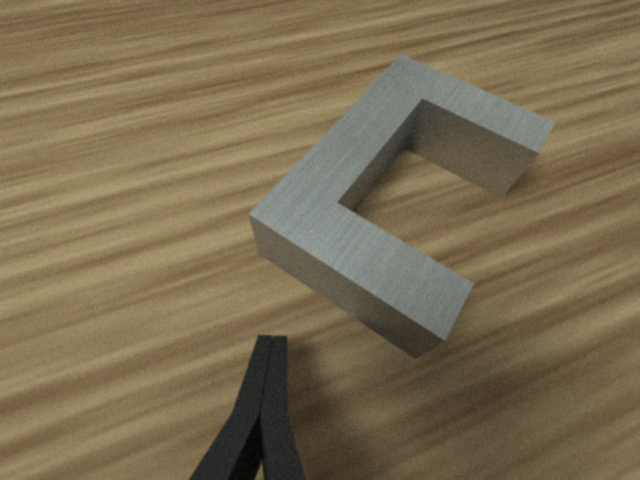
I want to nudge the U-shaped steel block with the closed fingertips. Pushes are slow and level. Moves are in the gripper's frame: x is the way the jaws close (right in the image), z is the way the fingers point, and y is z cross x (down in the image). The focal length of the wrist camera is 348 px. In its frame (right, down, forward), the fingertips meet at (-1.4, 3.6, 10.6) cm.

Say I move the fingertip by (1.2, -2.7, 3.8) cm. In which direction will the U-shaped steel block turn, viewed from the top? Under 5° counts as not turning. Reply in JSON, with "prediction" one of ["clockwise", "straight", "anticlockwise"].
{"prediction": "clockwise"}
